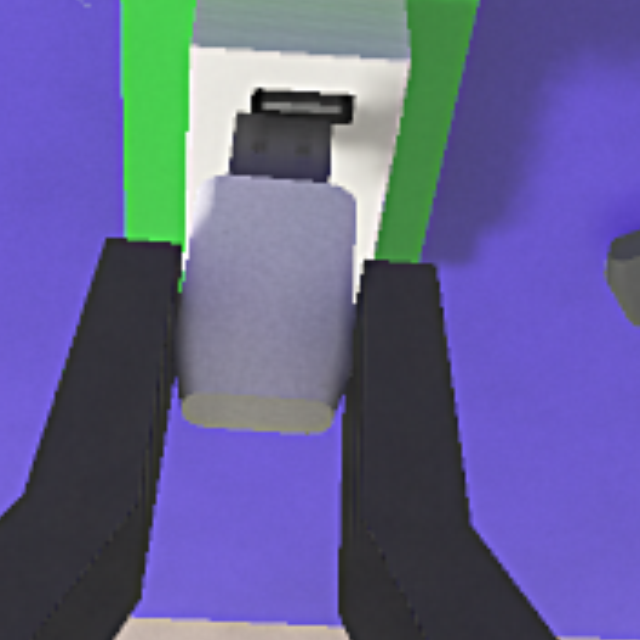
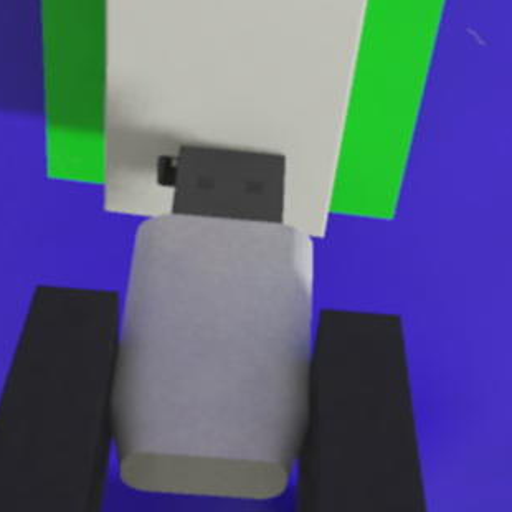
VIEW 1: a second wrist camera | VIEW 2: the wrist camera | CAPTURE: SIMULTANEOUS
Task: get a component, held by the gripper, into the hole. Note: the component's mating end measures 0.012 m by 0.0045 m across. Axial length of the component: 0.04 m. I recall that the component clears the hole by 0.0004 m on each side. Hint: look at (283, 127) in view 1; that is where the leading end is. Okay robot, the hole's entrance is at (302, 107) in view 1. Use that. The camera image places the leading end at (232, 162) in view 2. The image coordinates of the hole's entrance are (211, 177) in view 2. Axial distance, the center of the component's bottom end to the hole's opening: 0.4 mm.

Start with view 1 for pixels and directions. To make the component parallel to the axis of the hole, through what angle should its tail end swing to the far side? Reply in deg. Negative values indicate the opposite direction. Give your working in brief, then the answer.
Leading end at (283, 127)
30 mm back along its center line: (265, 328)
If it were straight, that would be at (278, 325)
The difference has a component of 3.2 px to the far side
At about 5.82 px/mm, that's 3.2 / 5.82 = 0.5 mm
Its tail end leans asin(0.5 / 30) = 1° that way, so its leading end points to the near side
Answer: -1

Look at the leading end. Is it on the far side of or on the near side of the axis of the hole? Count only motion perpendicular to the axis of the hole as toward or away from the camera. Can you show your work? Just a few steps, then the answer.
View 1: leading end at (283, 127), hole at (302, 107)
View 2: leading end at (232, 162), hole at (211, 177)
Let g be the gap along the axis, d the offset away from view 1's camera, and s the offset to the right in view 1
s ≈ -2.4 mm
In view 1 it looks 2.5 mm out along the axis: 0.68 g + 0.73 d + 0.01 s = 2.5
In view 2 it looks -2.0 mm out along the axis: 0.73 g - 0.68 d + 0.08 s = -2.0
Solving: g = 0.4 mm, d = 3.1 mm
Answer: Far side

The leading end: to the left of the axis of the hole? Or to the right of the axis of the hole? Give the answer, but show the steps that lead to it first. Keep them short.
Leading end at (283, 127), hole at (302, 107)
Gap along the axis ≈ 0.4 mm
Pushed straight in, it lands at (283, 124)
Its miss has a component of 19.0 px left
Scale that way ≈ 8.03 px/mm
Offset = 19.0 / 8.03 = 2.4 mm
Answer: Left

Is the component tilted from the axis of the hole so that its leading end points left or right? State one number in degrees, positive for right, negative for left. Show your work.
Leading end at (283, 127)
30 mm back along its center line: (265, 328)
If it were straight, that would be at (278, 325)
The difference has a component of 13.2 px left
At about 9.49 px/mm, that's 13.2 / 9.49 = 1.4 mm
Its tail end leans asin(1.4 / 30) = 3° that way, so its leading end points right
Answer: +3
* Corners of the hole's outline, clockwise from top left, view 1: (252, 87), (356, 94), (351, 125), (249, 119)
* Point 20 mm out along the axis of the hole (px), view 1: (302, 230)
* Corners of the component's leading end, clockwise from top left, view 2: (180, 143), (286, 153), (282, 181), (178, 171)
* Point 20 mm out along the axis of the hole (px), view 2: (188, 316)
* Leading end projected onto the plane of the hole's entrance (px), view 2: (232, 159)

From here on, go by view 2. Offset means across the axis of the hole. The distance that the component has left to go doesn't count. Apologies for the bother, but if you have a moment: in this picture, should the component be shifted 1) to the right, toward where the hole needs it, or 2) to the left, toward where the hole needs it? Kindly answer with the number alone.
2

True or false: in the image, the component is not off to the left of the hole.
True
